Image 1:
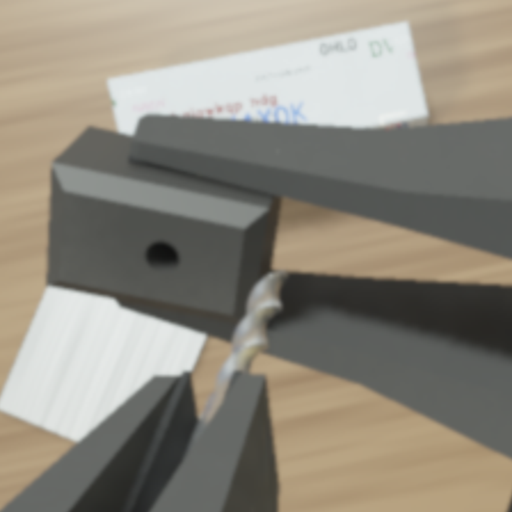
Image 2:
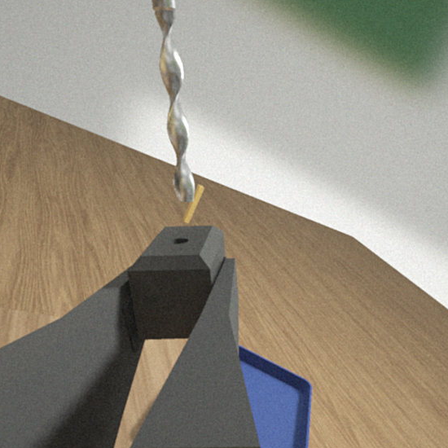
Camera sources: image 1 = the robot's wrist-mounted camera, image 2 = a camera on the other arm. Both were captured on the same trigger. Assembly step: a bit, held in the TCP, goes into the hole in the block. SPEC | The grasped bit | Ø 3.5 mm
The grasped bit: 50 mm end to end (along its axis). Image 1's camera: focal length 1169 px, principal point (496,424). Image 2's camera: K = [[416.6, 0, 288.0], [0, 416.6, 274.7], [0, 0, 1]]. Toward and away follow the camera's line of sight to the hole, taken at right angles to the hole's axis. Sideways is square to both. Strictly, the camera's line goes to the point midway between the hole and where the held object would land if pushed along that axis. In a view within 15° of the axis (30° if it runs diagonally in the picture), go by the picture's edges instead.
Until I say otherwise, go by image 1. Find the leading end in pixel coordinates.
(274,280)
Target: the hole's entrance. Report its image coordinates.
(162,257)
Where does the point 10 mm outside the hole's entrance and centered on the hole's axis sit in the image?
(141,291)
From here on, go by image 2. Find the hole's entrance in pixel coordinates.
(179,241)
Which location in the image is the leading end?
(185,200)
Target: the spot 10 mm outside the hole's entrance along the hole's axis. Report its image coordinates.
(173,194)
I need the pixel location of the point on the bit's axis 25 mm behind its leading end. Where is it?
(167,33)
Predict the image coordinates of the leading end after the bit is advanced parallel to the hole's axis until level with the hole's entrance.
(192,264)
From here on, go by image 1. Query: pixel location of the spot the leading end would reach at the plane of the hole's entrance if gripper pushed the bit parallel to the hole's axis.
(289,241)
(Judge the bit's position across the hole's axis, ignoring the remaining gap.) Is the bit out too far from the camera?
No
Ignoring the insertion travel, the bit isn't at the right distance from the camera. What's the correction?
Move it farther from the camera.
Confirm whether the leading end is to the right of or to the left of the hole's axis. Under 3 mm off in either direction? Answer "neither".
right
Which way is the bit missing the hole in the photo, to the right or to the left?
It's missing it to the right.
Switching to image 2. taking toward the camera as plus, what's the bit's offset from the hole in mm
+15 mm
